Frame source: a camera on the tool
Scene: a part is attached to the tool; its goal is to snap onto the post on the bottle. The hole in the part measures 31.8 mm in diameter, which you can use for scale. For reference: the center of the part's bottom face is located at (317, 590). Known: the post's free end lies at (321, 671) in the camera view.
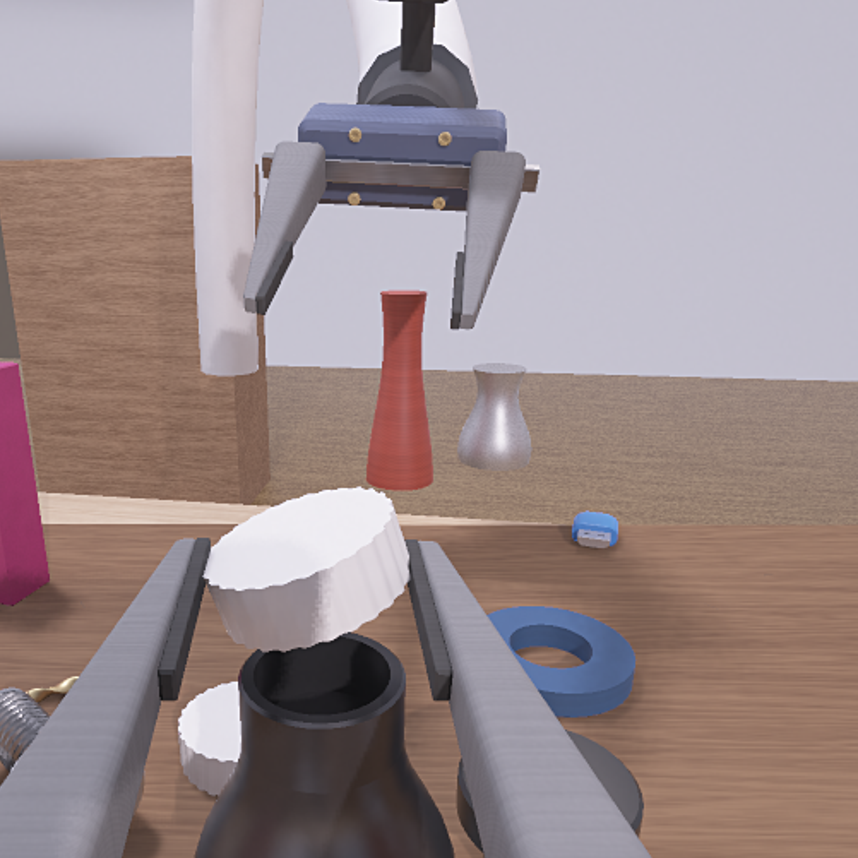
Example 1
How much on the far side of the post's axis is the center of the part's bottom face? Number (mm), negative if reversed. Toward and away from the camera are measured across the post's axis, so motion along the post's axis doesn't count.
7.7

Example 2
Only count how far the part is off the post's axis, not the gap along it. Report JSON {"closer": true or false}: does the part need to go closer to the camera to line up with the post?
{"closer": true}

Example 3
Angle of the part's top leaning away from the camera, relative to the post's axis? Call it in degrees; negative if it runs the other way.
-1

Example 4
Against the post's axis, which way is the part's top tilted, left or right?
left

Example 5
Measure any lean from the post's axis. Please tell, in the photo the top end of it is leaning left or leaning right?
left

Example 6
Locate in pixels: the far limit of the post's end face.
(321, 629)

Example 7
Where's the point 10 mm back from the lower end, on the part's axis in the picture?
(300, 543)

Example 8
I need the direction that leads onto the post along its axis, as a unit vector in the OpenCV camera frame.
[0.01, 0.94, 0.33]

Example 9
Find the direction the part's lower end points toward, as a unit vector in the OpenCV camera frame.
[0.31, 0.89, 0.33]

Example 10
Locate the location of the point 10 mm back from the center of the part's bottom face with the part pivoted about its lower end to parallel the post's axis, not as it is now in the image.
(317, 540)

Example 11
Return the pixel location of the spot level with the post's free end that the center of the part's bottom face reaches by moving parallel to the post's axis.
(318, 648)
